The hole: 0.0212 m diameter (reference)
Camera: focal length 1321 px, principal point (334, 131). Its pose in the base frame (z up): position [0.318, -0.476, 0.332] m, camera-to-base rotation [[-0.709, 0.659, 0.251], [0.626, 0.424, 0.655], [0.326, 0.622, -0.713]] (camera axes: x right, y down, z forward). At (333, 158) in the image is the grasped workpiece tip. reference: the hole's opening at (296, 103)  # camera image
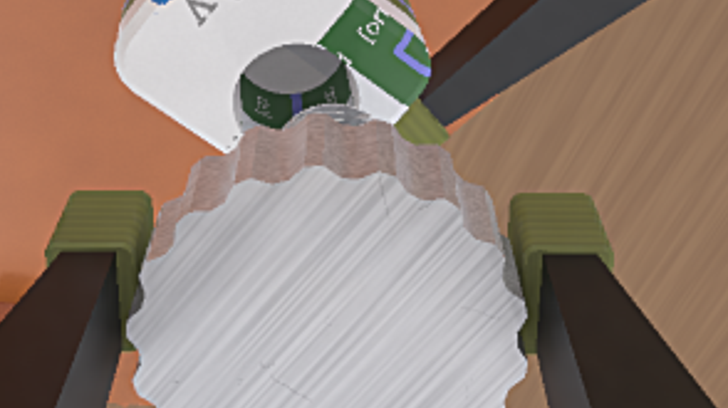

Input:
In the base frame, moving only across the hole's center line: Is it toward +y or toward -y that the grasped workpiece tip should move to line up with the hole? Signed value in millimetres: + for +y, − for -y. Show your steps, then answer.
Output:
Move to the right ≈ -4.7 mm, along [-0.79, 0.57, 0.22]
Move further from the camera ≈ -4.5 mm, along [0.61, 0.74, 0.29]
y: -4.7 × 0.57 + -4.5 × 0.74 = -6.0 mm
Answer: -6.0
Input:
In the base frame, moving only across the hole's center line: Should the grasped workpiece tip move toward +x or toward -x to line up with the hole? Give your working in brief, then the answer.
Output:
Move to the right ≈ -4.7 mm, along [-0.79, 0.57, 0.22]
Move further from the camera ≈ -4.5 mm, along [0.61, 0.74, 0.29]
x: -4.7 × -0.79 + -4.5 × 0.61 = 1.0 mm
Answer: +x
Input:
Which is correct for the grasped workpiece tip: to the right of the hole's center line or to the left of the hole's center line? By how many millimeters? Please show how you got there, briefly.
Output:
Tip at (333, 158), hole at (296, 103)
Gap along the axis ≈ 13.3 mm
Pushed straight in, it lands at (327, 123)
Its miss has a component of 28.1 px to the right
Scale that way ≈ 6.0 px/mm
Offset = 28.1 / 6.0 = 4.7 mm
Answer: right, 4.7 mm
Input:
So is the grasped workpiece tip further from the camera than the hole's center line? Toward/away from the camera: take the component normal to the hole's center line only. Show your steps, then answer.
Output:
Tip at (333, 158), hole at (296, 103)
Gap along the axis ≈ 13.3 mm
Pushed straight in, it lands at (327, 123)
Its miss has a component of 24.6 px further from the camera
Scale that way ≈ 5.45 px/mm
Offset = 24.6 / 5.45 = 4.5 mm
Answer: yes
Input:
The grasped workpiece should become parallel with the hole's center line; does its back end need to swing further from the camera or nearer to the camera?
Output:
further
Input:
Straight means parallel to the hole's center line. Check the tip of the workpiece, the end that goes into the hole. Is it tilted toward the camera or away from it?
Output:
Away from it
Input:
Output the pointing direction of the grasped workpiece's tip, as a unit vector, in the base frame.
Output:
[-0.03, 0.45, -0.89]
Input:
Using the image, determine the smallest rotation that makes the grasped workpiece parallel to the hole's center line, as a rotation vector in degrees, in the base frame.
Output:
[-5, -2, -1]
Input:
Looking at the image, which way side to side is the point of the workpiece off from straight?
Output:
Right
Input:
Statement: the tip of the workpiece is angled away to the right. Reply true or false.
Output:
true
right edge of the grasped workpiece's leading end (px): (390, 152)
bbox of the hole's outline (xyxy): [232, 43, 359, 160]
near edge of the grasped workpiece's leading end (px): (326, 105)
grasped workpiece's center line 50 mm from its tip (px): (328, 322)
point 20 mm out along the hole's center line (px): (302, 155)
